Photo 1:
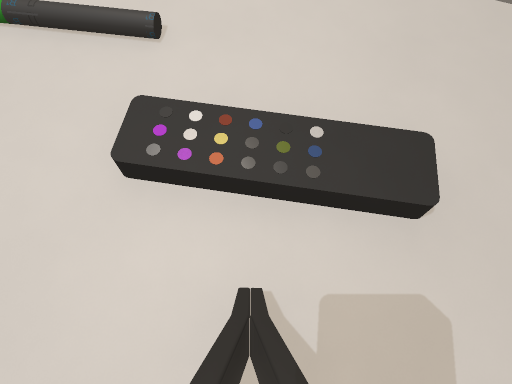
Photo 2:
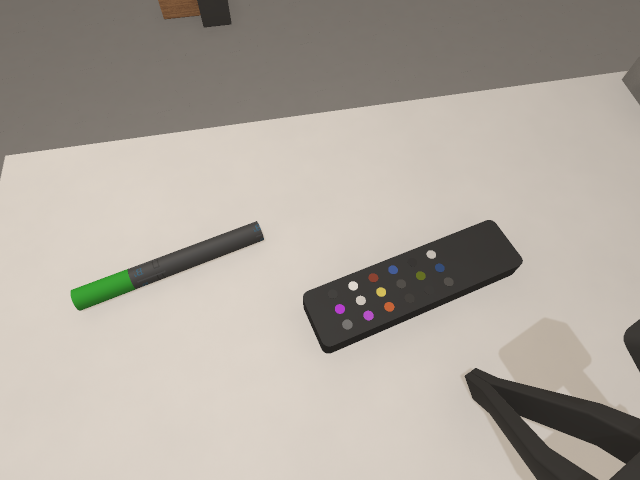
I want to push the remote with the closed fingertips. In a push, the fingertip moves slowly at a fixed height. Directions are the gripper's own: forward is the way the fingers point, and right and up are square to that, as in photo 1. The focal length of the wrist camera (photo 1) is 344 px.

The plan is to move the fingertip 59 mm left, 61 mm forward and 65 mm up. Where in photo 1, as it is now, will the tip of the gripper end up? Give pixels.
[141, 132]

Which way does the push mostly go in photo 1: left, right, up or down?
up

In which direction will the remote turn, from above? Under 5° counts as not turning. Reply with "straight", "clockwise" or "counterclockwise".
clockwise
